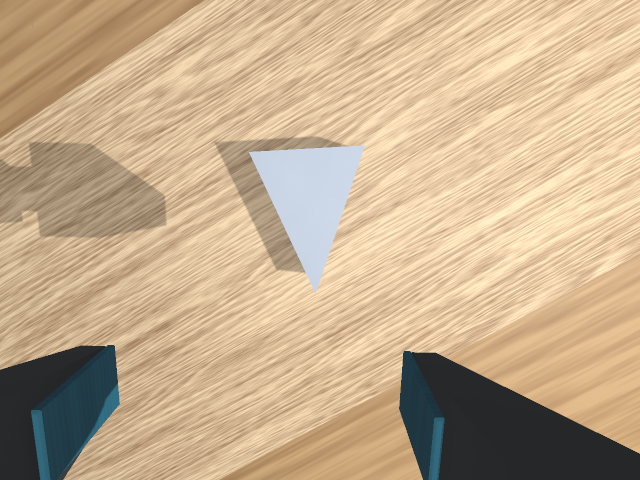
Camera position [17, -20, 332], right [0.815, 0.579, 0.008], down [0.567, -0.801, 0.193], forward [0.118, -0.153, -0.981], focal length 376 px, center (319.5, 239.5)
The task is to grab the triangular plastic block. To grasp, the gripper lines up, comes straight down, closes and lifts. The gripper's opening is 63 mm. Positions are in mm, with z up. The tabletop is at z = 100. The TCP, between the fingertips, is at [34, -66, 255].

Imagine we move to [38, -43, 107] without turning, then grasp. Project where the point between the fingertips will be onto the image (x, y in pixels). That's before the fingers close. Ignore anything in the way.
[323, 218]

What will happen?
It's held firmly, and lifts cleanly.

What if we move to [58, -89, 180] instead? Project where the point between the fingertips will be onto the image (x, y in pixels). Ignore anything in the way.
[301, 351]

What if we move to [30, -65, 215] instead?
[269, 302]
